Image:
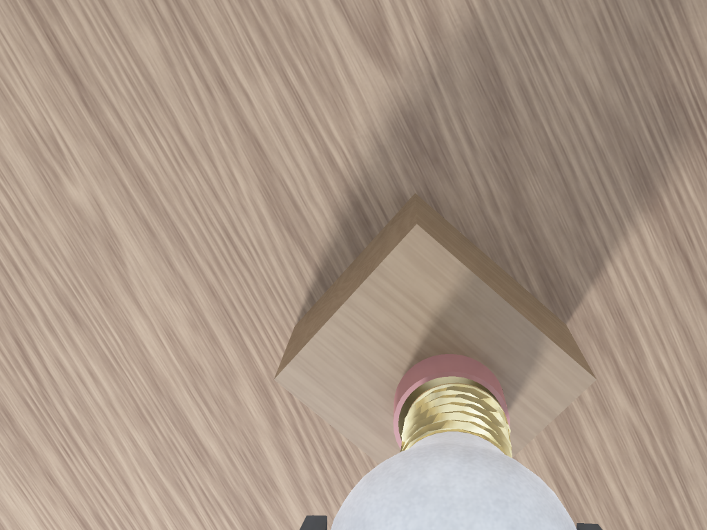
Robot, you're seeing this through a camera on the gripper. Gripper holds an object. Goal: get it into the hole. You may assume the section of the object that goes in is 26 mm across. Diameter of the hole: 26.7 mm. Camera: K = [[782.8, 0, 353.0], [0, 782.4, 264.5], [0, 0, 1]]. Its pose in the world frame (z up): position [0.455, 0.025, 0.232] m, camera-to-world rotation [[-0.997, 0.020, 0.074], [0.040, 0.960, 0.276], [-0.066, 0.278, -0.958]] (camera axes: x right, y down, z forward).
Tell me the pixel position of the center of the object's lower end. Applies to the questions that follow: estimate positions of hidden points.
(456, 428)
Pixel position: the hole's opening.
(451, 425)
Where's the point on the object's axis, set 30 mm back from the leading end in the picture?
(454, 497)
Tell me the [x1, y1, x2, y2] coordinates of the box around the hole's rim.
[398, 376, 504, 471]
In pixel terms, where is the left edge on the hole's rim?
(398, 430)
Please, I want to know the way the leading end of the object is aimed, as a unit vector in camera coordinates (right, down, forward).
[0.14, -0.28, 0.95]
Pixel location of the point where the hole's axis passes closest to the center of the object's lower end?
(452, 435)
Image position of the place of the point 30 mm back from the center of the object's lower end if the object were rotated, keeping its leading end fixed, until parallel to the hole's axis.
(465, 497)
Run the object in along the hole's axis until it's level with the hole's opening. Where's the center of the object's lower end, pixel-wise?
(455, 417)
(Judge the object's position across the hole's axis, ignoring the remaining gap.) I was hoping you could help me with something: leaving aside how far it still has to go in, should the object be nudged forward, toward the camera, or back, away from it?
back
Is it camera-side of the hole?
Yes.
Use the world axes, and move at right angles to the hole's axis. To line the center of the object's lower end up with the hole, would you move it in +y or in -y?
+y
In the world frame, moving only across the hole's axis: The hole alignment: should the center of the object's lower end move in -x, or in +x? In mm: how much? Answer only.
+x, 0.9 mm
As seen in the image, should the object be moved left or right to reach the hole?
Left
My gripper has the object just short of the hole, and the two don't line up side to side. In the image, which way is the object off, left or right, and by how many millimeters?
Right, 1.1 mm
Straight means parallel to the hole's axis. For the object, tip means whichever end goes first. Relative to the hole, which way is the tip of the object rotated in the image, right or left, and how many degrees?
Right, 4.0 degrees
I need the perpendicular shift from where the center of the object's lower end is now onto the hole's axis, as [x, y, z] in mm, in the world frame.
[0.9, 2.0, 0.0]
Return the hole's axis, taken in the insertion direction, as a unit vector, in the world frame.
[0.00, 0.00, -1.00]
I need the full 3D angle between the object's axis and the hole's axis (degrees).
4.0°
